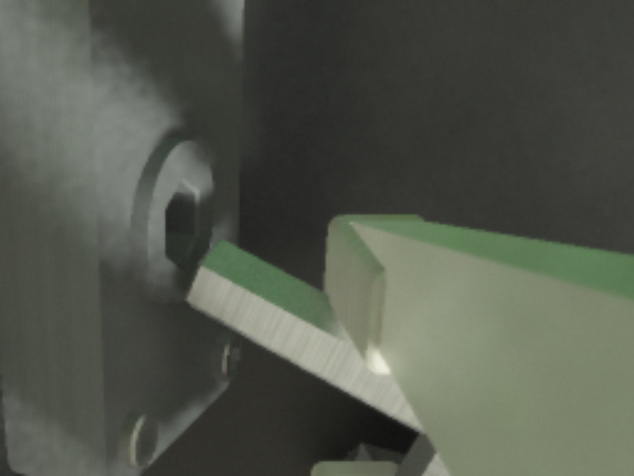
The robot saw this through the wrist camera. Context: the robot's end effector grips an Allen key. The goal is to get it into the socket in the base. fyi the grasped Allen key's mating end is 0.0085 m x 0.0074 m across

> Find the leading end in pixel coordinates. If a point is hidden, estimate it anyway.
x=202, y=271

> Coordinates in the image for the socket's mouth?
x=183, y=223

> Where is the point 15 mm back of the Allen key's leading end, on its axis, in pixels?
x=327, y=338

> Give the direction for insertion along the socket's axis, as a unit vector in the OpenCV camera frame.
[-0.89, -0.16, 0.42]

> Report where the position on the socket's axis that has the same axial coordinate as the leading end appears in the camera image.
x=203, y=226

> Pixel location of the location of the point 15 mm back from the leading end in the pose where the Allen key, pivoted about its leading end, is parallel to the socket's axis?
x=340, y=289

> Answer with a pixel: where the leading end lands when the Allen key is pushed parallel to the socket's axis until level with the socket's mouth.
x=182, y=269

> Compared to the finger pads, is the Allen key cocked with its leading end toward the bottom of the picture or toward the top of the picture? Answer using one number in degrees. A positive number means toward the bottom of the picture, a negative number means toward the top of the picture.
-22

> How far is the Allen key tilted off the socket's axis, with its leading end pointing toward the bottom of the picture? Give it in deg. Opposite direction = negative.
-20

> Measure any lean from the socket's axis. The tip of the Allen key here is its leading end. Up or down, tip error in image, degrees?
Up 20°

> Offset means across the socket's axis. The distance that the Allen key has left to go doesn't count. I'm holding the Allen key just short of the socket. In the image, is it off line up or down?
down

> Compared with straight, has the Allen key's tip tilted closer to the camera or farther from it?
Closer to the camera.
